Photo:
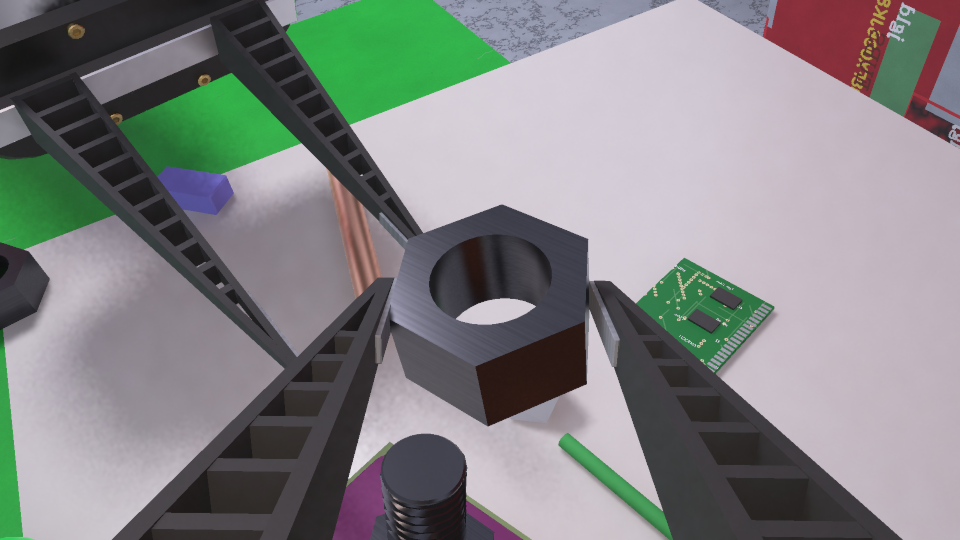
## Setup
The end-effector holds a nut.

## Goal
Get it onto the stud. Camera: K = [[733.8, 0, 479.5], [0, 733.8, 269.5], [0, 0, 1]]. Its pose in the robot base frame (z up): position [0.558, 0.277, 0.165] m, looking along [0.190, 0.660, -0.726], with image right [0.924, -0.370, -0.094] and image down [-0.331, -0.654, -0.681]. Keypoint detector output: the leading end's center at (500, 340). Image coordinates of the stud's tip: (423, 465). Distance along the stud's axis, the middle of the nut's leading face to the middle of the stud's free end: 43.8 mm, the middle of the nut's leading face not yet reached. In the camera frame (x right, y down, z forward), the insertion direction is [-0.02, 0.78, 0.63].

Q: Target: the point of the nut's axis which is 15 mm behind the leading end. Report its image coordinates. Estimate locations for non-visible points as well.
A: (491, 285)
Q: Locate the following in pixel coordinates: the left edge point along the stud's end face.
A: (383, 466)
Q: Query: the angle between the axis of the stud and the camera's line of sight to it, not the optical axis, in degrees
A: 36°
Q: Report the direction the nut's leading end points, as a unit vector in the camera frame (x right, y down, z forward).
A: [0.12, 0.69, 0.71]
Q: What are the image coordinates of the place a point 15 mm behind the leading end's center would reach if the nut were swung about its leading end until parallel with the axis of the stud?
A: (503, 277)
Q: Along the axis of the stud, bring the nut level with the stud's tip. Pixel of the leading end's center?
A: (493, 483)
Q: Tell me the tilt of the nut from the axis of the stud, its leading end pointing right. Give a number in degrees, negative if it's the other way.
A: +8
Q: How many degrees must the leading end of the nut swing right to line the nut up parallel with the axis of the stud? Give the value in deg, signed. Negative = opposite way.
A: -8
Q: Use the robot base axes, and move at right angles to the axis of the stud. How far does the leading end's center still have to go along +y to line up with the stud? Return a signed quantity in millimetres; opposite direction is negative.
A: +9.9
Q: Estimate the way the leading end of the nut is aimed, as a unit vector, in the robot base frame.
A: [0.02, -0.03, -1.00]
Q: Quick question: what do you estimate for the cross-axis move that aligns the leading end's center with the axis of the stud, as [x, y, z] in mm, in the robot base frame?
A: [-13.1, 9.9, 1.1]
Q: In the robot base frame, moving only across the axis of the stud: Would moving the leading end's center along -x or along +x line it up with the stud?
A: -x
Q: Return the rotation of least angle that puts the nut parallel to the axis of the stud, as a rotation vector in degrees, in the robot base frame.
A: [-4, 10, 0]
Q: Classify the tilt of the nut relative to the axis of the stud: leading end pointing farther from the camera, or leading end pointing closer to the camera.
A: Farther
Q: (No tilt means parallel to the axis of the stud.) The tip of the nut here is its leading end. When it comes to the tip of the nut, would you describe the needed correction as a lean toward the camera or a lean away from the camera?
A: Toward
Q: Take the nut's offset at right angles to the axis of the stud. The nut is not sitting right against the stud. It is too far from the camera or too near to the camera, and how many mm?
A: Too near to the camera, by 4.8 mm.
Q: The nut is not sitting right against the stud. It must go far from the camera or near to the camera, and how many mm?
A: Far from the camera, by 4.8 mm.
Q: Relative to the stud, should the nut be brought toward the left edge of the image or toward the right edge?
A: It should be brought toward the left edge.
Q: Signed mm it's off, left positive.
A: -15.7 mm
